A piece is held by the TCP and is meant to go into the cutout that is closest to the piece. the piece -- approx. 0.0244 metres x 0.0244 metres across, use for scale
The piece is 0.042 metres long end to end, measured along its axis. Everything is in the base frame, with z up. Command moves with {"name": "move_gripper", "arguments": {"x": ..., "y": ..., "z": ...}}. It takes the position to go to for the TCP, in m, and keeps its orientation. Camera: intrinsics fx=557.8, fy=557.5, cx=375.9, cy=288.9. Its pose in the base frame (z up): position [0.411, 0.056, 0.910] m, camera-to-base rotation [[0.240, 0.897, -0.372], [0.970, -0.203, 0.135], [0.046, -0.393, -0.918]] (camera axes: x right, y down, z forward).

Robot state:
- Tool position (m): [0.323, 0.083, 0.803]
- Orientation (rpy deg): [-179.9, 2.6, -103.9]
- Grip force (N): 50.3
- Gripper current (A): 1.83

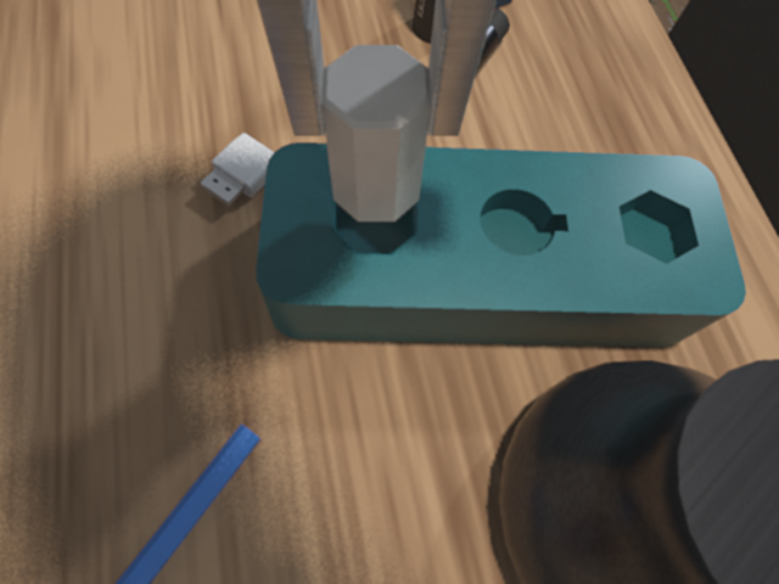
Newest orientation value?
[-179.9, 2.6, -103.9]

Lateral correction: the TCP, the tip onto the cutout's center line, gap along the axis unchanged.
{"name": "move_gripper", "arguments": {"x": 0.323, "y": 0.083, "z": 0.803}}
